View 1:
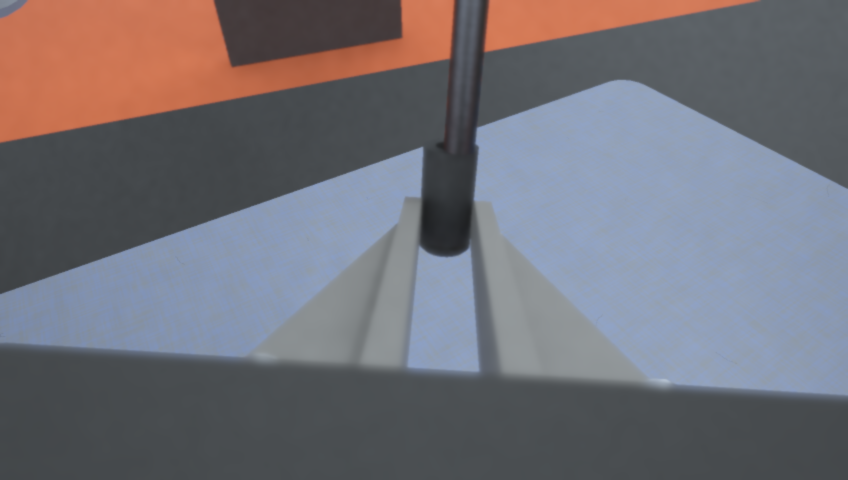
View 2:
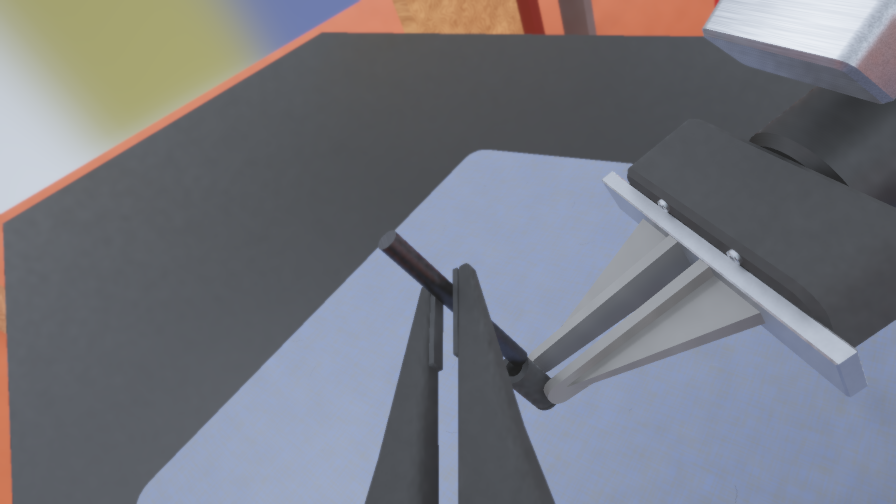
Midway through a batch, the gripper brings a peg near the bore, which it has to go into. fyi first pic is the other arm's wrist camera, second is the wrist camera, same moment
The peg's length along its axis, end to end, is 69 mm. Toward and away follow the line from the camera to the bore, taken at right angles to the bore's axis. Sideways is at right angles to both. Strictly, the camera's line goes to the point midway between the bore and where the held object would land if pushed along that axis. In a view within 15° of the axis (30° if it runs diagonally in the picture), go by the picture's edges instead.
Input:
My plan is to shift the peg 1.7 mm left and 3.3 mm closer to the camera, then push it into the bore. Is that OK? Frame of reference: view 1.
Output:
No. That move goes the wrong way. Shift the peg 1.7 mm left and 3.3 mm farther from the camera. Then guide it straight in.
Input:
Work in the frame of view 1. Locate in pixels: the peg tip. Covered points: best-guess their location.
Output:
(459, 150)
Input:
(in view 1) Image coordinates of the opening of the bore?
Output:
(451, 145)
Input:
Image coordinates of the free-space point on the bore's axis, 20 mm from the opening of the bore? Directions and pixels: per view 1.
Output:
(458, 45)
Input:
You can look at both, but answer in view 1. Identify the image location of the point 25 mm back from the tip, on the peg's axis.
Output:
(470, 18)
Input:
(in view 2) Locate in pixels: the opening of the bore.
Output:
(513, 367)
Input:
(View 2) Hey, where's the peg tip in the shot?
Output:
(519, 358)
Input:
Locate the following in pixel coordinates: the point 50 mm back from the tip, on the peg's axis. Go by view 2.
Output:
(430, 278)
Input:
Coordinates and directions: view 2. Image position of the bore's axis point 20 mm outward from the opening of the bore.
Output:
(481, 339)
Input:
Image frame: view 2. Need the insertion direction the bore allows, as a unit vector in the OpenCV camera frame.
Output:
[0.60, 0.57, 0.56]
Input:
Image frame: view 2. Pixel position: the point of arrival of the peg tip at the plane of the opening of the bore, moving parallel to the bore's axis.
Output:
(519, 358)
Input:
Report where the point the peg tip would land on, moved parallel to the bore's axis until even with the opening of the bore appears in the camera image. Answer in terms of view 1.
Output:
(459, 150)
